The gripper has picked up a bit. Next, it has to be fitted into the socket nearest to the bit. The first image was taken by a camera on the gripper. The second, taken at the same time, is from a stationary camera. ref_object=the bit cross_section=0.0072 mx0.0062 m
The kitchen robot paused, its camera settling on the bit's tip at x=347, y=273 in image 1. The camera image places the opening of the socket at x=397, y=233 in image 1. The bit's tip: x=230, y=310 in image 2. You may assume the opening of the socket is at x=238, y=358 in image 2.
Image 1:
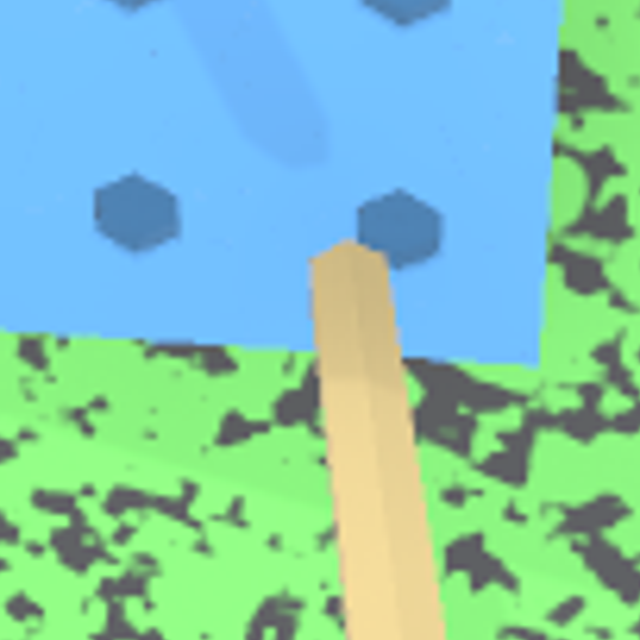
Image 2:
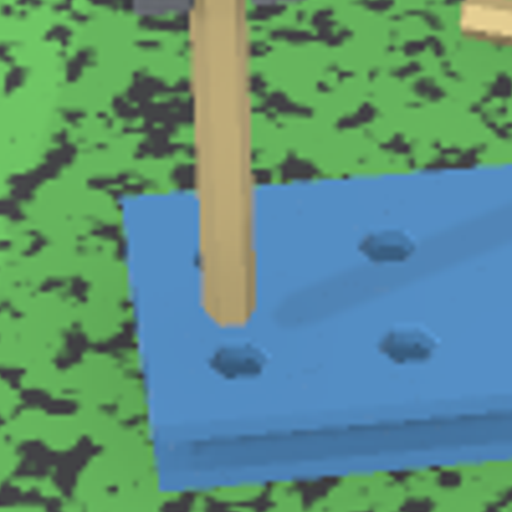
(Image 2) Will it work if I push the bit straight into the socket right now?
No. Tilt the bit's tail end 10° away from the viewer, pivoting on its leading end. Shift the bit 1 mm to the right and 4 mm toward the viewer. Then guide it straight in.
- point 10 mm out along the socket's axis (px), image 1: x=387, y=301
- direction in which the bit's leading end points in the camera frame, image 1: [-0.10, -0.47, 0.88]
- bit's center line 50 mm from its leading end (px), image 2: x=219, y=47
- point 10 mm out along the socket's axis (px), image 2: x=235, y=301
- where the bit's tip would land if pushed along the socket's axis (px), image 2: x=232, y=342
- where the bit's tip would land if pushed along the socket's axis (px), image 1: x=353, y=235
